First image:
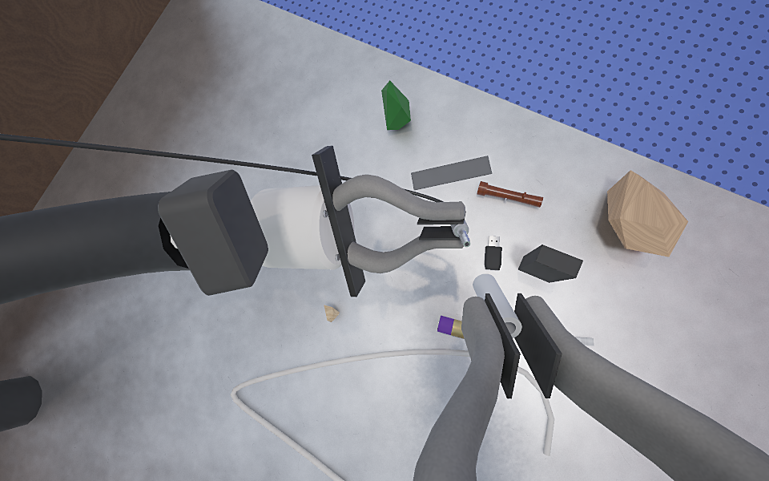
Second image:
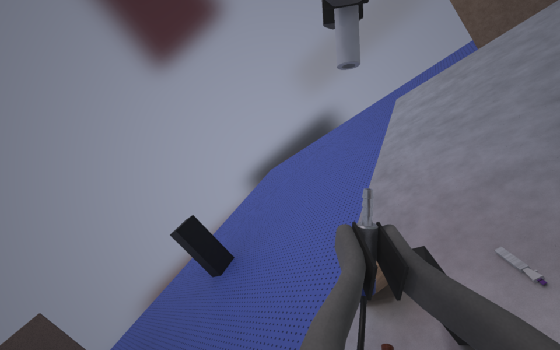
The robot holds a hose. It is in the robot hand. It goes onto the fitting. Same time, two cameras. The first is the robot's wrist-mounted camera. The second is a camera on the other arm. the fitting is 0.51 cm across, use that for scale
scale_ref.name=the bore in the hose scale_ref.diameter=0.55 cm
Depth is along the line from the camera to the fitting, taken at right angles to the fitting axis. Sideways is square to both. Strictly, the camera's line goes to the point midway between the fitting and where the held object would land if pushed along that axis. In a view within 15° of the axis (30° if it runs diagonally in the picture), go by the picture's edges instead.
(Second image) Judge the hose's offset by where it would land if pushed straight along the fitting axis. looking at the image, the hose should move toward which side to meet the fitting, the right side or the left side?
the right side

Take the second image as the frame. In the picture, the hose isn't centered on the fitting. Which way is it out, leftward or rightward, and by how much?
Leftward, 10.0 mm

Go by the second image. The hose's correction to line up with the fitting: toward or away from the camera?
Away

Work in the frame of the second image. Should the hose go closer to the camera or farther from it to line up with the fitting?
Farther

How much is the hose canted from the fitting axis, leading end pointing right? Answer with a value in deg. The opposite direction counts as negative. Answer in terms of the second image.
4

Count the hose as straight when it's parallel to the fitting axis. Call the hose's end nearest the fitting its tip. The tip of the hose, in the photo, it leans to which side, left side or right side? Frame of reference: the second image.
right
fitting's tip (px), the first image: [467, 244]
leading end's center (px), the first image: [484, 283]
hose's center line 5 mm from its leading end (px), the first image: [487, 289]
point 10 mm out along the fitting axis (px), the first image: [470, 253]
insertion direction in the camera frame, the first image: [0.01, -0.48, 0.88]
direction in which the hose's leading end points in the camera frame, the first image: [0.01, -0.41, 0.91]
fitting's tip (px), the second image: [368, 189]
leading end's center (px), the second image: [348, 66]
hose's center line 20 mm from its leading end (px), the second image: [346, 15]
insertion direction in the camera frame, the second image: [0.00, 0.99, 0.11]
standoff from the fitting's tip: 52.0 mm
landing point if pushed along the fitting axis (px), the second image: [344, 190]
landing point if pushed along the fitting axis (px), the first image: [459, 226]
